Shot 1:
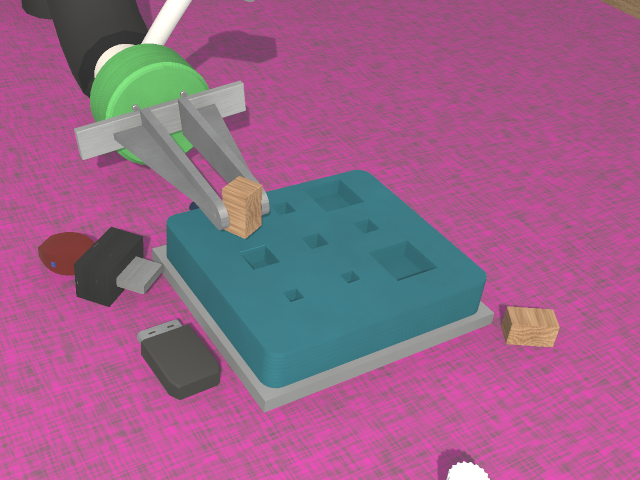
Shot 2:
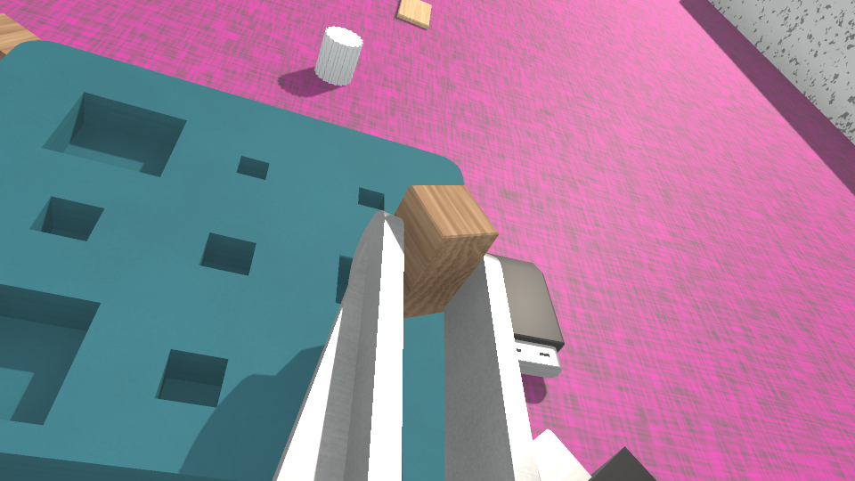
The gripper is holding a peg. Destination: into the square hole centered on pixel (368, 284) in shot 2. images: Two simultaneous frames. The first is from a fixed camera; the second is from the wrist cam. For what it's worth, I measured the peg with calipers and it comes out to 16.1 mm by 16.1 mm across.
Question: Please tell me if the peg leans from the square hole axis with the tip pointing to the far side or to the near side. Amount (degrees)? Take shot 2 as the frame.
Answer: near side, 1 deg
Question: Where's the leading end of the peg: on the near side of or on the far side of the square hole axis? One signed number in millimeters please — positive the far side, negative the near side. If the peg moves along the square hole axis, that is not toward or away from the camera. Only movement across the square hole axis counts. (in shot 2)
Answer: -10.6
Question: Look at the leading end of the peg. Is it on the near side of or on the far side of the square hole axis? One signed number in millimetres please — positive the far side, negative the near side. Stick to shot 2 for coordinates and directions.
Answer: -10.6
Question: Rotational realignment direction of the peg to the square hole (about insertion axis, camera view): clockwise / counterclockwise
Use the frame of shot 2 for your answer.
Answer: clockwise
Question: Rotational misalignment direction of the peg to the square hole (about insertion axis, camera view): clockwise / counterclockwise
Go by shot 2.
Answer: counterclockwise
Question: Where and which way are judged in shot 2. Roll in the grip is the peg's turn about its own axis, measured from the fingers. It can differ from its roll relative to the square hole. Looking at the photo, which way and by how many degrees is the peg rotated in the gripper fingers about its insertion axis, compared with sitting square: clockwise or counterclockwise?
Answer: counterclockwise, 28°
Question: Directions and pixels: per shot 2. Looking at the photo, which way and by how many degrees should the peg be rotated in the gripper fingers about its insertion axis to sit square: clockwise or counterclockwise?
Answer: clockwise, 28°
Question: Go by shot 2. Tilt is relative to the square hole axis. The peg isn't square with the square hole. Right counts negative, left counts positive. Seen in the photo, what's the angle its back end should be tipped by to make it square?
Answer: 3°
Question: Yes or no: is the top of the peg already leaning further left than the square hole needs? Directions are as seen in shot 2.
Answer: no
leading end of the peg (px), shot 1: [242, 227]
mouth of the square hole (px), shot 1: [259, 256]
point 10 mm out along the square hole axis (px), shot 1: [260, 243]
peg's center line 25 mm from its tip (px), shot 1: [242, 192]
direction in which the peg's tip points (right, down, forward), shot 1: [-0.06, 0.79, 0.61]
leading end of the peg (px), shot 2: [405, 291]
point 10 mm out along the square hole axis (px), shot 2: [379, 260]
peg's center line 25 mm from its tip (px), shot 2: [447, 221]
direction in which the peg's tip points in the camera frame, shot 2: [-0.40, 0.68, 0.61]
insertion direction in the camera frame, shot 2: [-0.36, 0.70, 0.62]
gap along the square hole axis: 14.1 mm
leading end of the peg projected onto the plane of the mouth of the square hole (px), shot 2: [387, 325]
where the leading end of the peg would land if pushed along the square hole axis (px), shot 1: [240, 247]
